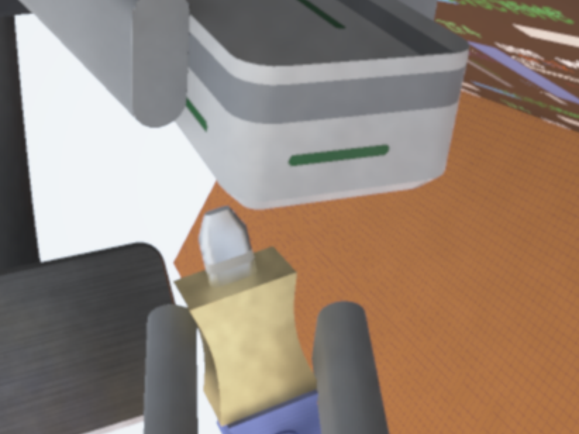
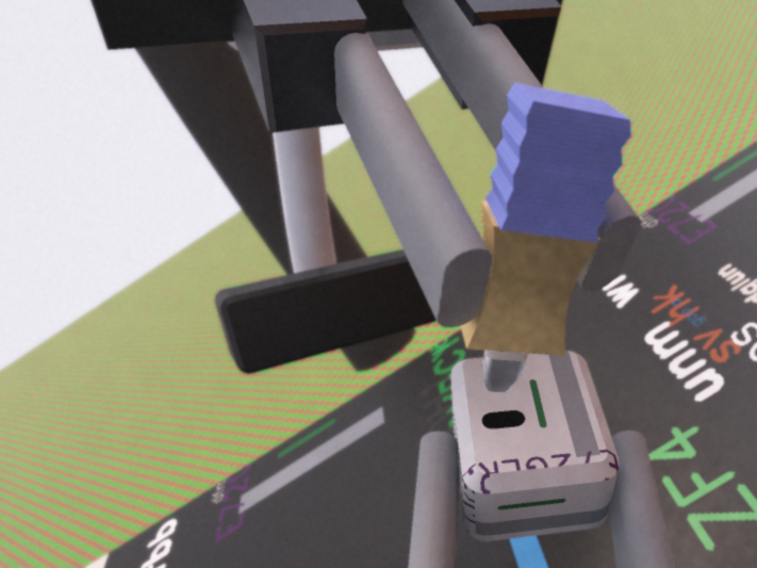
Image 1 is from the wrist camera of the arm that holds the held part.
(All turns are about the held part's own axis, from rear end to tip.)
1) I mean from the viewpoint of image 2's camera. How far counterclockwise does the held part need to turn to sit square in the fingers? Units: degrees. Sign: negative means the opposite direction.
+15

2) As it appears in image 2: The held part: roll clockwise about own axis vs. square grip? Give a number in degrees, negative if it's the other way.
+15
